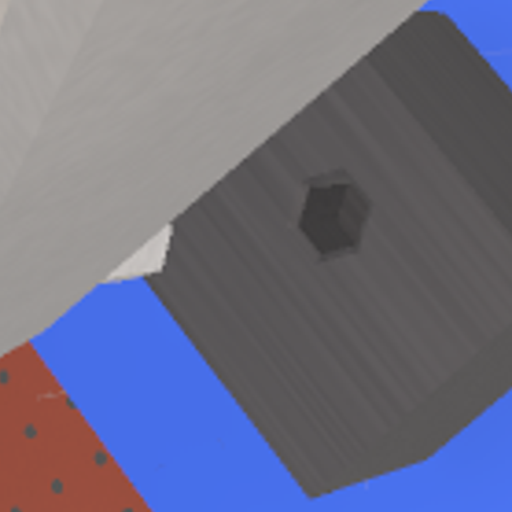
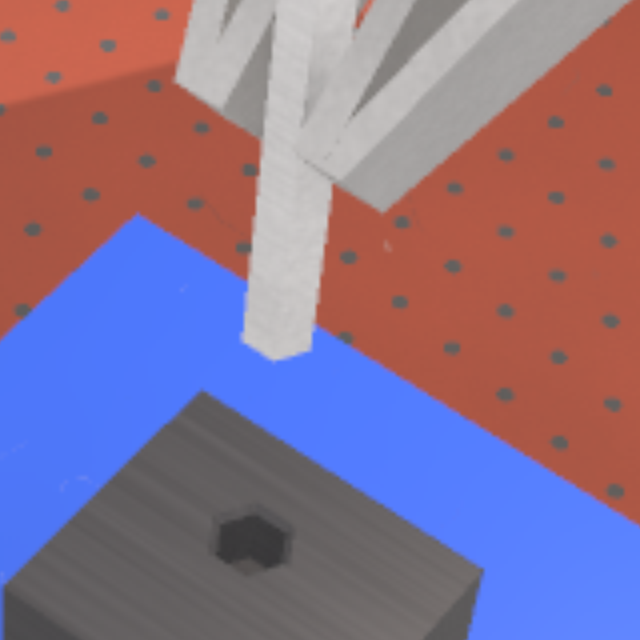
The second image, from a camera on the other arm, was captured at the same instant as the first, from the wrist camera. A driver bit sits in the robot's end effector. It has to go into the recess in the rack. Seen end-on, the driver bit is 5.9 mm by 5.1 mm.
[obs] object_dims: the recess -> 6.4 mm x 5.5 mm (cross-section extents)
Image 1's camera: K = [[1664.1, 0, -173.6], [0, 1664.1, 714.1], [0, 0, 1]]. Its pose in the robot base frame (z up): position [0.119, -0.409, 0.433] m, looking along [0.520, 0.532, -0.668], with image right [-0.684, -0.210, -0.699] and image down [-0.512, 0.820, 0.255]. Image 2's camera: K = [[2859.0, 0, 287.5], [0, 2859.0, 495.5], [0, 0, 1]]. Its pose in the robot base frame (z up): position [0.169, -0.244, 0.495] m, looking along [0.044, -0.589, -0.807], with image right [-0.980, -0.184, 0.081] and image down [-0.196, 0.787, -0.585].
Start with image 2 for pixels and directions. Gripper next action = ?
It's lined up and straight, so slide it straight in.
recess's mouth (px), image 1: (328, 216)
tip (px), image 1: (140, 238)
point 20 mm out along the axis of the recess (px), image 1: (193, 231)
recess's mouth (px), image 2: (251, 539)
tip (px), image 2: (278, 333)
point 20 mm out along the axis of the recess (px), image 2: (269, 390)
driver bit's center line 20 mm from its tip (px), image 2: (299, 151)
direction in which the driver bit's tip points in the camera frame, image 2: [-0.08, 0.58, 0.81]
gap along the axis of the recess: 27.0 mm
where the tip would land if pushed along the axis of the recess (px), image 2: (252, 540)
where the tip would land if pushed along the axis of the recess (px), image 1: (330, 217)
